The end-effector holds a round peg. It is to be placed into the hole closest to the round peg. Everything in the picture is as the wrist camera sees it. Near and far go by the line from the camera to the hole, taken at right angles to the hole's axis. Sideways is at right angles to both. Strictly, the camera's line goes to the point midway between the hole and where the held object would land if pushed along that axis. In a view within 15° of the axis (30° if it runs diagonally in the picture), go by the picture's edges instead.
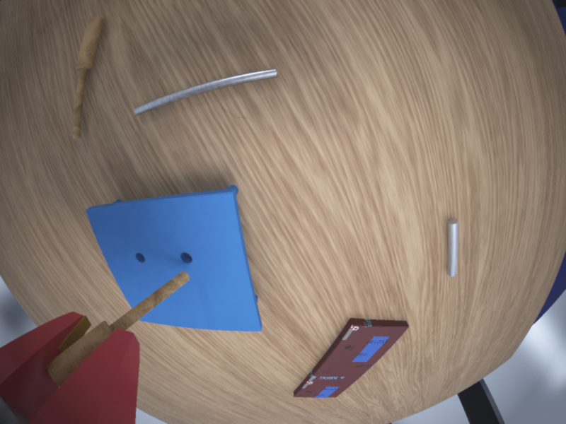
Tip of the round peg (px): (185, 275)
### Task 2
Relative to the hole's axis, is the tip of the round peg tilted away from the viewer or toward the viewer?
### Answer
Toward
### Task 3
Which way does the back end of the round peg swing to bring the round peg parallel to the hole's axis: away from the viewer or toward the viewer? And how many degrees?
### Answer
18° toward
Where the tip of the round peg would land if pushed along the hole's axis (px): (191, 266)
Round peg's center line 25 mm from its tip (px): (138, 311)
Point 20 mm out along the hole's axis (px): (166, 289)
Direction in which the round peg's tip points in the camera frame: [0.45, -0.38, 0.81]
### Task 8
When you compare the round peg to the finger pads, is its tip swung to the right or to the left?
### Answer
Right
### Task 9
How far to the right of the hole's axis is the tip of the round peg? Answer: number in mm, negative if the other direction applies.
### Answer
4
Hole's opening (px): (185, 258)
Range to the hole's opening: 9.7 cm
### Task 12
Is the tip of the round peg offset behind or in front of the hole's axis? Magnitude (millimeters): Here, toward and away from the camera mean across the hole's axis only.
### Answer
2 mm behind
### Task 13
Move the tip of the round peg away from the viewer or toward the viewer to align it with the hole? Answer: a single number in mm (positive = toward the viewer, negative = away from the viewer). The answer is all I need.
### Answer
2
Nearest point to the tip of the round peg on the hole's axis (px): (180, 267)
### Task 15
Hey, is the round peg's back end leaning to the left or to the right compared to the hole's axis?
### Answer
Left
